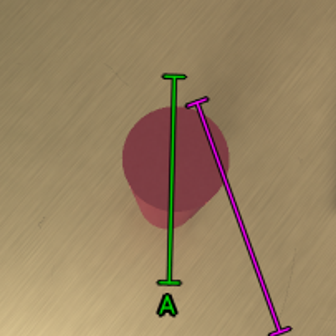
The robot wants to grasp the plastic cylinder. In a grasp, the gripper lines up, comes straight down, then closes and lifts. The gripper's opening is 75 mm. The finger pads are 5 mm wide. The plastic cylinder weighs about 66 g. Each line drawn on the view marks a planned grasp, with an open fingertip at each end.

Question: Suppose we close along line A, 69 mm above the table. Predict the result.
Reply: It's held firmly, and lifts cleanly.
